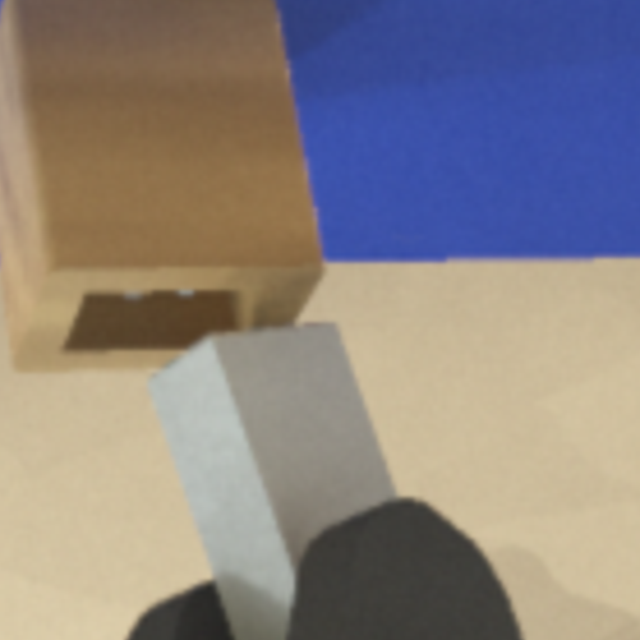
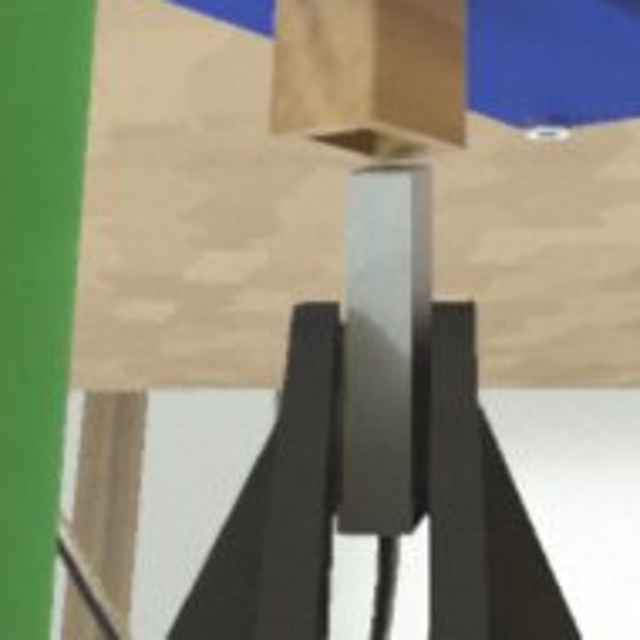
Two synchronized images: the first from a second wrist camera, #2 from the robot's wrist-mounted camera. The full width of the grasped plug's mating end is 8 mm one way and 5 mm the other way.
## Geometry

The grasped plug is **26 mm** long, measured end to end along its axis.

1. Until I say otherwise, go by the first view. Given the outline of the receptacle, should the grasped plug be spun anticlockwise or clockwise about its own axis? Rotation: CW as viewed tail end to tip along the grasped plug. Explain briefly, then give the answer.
Across its tip, its midline runs from x=175, y=354 to x=300, y=339
Matched to the receptacle, that would run from x=161, y=367 to x=316, y=327
So it's rolled about 22° clockwise
So: Anticlockwise
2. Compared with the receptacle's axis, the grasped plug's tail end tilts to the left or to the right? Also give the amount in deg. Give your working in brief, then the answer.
Tip at x=239, y=346
10 mm back along its center line: x=310, y=548
If it were straight, that would be at x=274, y=547
The difference has a component of 36.9 px to the right
At about 22.04 px/mm, that's 36.9 / 22.04 = 1.7 mm
Its tail end leans asin(1.7 / 10) = 10° that way, so its tip points to the left
So: Right, 10°
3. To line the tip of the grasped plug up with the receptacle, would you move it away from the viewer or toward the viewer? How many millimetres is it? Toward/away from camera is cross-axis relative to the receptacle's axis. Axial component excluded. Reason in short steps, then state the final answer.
The first view: tip at x=239, y=346, receptacle at x=165, y=321
The second view: tip at x=391, y=167, receptacle at x=369, y=143
Let g be the gap along the axis, d the offset away from the first view's camera, and s the offset to the right in the first view
s ≈ 3.2 mm
In the first view it looks 1.7 mm out along the axis: 0.9 g + 0.44 d - 0.01 s = 1.7
In the second view it looks 1.7 mm across the axis (right is positive): -0.57 d + 0.82 s = 1.7
Solving: g = 1.1 mm, d = 1.6 mm
So: Toward, 1.6 mm
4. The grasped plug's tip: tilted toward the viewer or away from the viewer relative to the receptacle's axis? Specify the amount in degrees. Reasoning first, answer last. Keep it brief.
If it were straight, the grasped plug would be seen about 65° from end-on
It's seen about 77° from end-on
Its tail end leans 77 - 65 = 12° away from the viewer, so its tip points toward the viewer
So: Toward, 12°
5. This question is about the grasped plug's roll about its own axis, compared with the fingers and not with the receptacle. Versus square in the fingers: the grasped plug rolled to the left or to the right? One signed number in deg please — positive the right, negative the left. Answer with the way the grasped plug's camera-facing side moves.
-12
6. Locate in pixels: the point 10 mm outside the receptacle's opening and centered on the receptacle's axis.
x=198, y=522
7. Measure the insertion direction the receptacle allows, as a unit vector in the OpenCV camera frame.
[-0.14, -0.95, 0.28]
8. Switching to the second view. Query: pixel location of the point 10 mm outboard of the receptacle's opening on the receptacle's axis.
x=365, y=280
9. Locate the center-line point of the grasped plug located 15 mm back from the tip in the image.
x=390, y=369
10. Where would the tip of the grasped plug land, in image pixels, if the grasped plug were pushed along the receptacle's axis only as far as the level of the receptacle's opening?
x=391, y=152
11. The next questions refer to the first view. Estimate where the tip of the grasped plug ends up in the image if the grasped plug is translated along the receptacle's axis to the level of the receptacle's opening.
x=235, y=324
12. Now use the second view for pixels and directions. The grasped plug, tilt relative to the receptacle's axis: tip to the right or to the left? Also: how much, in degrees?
Left, 1°
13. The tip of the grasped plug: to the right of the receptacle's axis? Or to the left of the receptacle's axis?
Right
